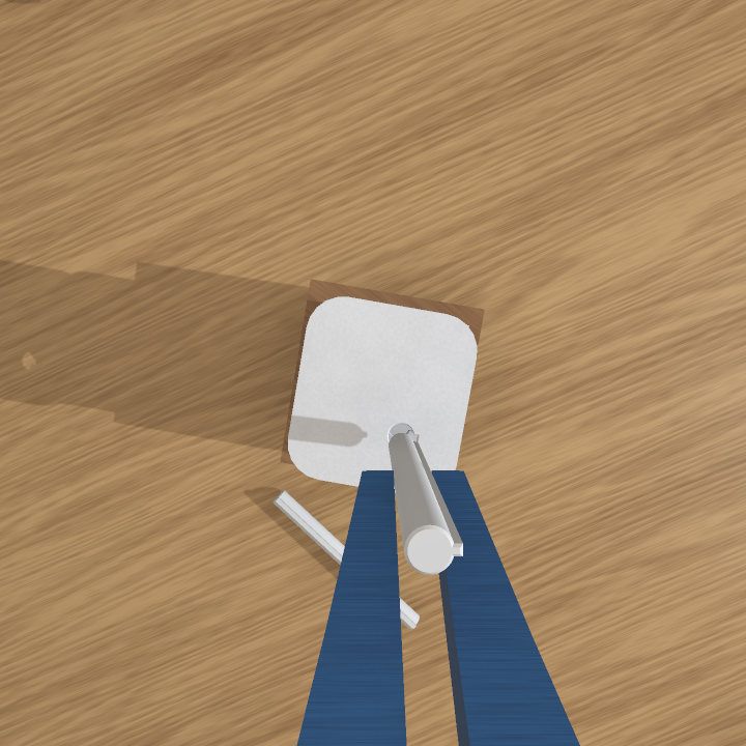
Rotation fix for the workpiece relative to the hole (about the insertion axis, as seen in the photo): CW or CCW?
CW

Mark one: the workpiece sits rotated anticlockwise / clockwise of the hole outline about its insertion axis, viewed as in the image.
anticlockwise

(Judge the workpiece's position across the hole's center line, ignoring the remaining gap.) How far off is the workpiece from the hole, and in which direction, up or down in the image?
1 mm down

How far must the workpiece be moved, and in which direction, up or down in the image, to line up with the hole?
1 mm up

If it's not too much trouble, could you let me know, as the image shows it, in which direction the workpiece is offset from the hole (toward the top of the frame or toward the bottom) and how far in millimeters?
Toward the bottom of the frame, 1 mm
